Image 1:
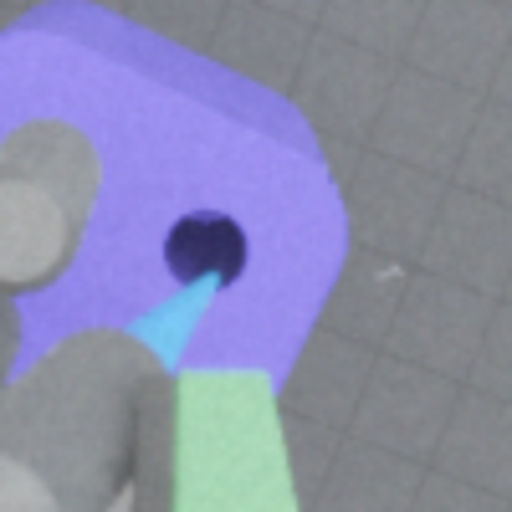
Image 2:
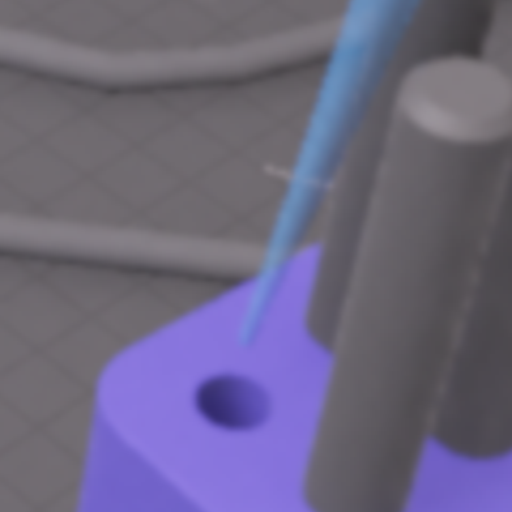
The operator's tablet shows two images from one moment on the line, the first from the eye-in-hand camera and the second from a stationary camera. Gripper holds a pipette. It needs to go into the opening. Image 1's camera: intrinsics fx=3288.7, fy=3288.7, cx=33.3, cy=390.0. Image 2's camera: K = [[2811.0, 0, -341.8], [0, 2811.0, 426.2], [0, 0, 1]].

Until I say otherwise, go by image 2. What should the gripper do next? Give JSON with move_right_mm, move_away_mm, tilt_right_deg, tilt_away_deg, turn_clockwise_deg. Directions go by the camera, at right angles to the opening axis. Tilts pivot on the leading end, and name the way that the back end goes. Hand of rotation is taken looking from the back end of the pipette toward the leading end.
{"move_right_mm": 0.1, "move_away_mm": -1.5, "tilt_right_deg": -7, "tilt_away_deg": 1, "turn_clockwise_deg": 0}
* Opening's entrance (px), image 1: (206, 250)
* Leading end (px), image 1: (211, 280)
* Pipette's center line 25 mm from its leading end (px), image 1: (163, 332)
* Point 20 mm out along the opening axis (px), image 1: (206, 285)
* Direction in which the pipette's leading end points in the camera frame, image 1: [0.17, -0.16, 0.97]
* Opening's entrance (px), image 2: (233, 402)
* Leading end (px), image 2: (245, 341)
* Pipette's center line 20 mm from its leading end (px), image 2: (323, 150)
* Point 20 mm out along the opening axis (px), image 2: (276, 206)
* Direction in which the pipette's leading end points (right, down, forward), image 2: [-0.11, 0.64, 0.76]
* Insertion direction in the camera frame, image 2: [0.00, 0.68, 0.73]
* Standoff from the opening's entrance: 5 mm
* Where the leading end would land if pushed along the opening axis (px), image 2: (235, 388)
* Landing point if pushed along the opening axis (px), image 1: (211, 271)
